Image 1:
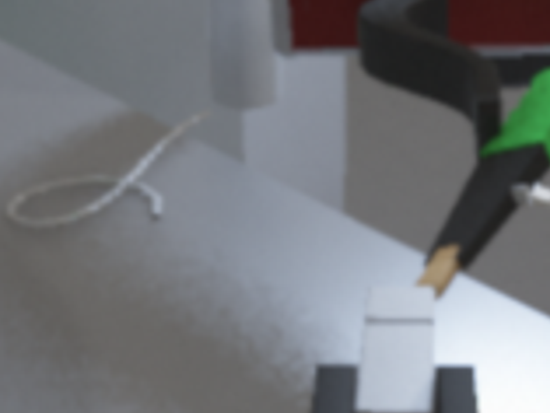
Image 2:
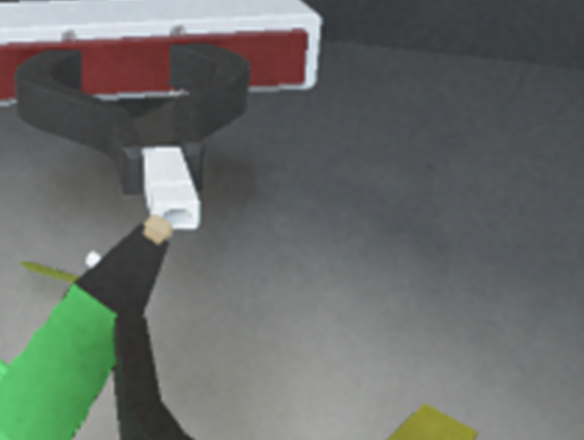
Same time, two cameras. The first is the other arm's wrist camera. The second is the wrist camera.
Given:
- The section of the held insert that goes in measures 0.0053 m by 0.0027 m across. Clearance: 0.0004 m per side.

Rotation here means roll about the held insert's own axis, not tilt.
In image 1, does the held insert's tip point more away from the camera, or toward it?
toward

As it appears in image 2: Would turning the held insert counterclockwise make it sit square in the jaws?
yes

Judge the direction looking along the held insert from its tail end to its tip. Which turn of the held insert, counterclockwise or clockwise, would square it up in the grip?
counterclockwise
